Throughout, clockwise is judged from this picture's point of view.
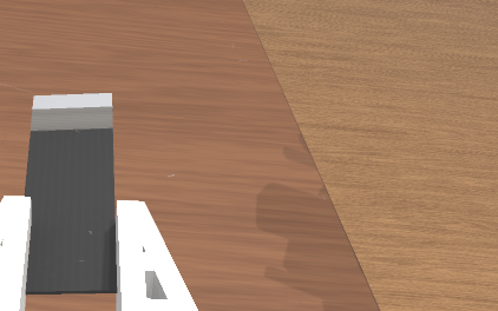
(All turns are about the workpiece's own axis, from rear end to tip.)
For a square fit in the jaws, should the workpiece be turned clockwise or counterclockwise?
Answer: Clockwise
